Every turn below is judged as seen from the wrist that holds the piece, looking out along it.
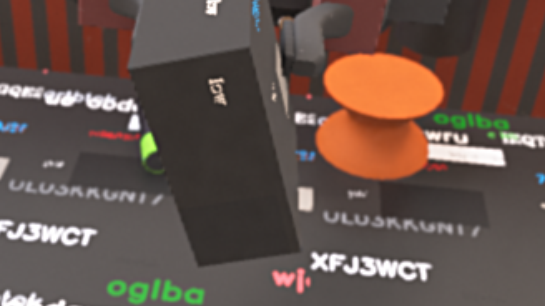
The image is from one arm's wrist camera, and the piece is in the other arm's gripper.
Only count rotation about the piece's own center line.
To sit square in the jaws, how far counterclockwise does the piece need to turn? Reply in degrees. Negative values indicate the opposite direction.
+19
